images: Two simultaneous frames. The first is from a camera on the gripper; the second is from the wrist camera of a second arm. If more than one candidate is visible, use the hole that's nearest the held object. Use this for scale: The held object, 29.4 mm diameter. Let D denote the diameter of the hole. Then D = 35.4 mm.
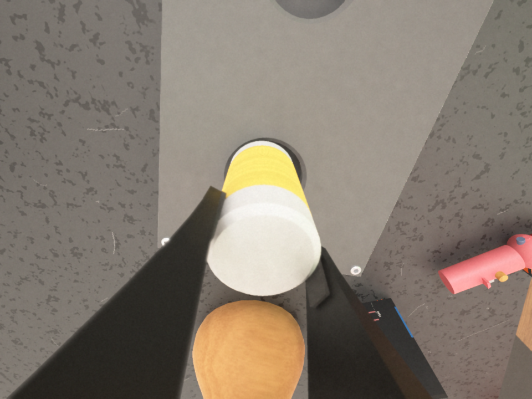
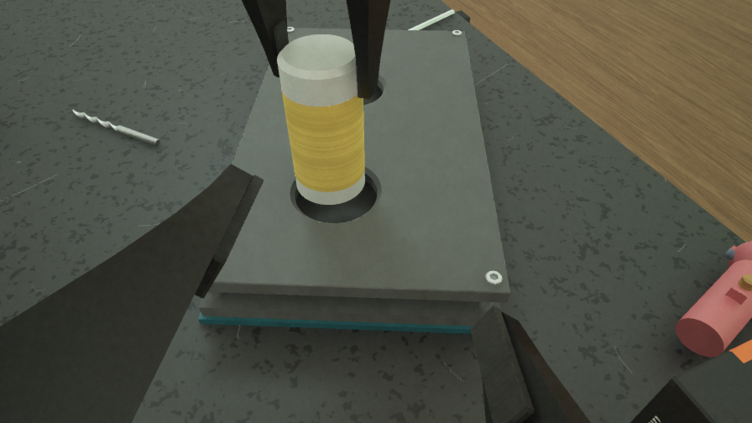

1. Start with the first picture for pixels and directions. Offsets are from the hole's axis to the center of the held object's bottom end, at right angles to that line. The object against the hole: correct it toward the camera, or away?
away
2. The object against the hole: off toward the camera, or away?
toward the camera
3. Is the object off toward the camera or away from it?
toward
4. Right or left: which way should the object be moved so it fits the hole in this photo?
right
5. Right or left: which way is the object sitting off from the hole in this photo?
left
